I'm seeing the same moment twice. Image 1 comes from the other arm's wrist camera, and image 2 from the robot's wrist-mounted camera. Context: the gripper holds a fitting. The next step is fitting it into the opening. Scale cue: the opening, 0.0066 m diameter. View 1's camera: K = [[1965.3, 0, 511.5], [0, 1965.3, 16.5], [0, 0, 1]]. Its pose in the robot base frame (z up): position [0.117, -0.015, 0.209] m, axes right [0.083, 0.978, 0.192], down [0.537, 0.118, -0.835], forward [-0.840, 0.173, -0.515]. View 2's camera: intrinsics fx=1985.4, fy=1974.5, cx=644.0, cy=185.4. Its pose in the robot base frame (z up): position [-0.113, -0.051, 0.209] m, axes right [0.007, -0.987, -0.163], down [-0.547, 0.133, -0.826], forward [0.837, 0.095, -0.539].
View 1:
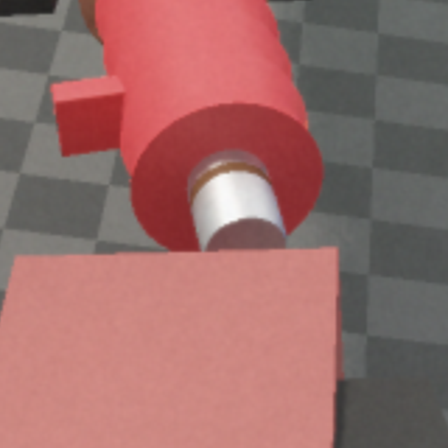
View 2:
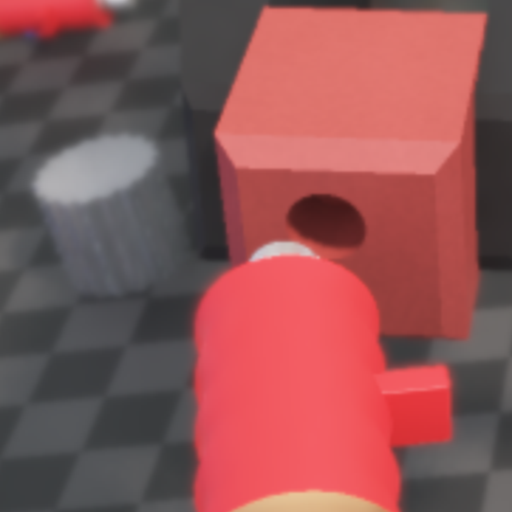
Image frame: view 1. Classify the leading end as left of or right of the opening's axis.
Right
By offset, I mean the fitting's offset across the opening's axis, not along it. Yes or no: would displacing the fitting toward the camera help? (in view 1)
No
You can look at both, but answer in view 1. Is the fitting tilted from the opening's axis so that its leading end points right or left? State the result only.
Right
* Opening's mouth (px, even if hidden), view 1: (207, 325)
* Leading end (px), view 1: (245, 250)
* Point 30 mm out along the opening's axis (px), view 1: (236, 69)
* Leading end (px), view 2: (283, 269)
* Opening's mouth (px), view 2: (325, 226)
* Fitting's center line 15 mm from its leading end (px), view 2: (291, 390)
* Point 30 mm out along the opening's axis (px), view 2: (252, 479)
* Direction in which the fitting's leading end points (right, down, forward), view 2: [-0.18, -0.54, 0.82]
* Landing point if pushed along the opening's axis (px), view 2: (299, 219)
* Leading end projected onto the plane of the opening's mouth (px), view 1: (239, 316)
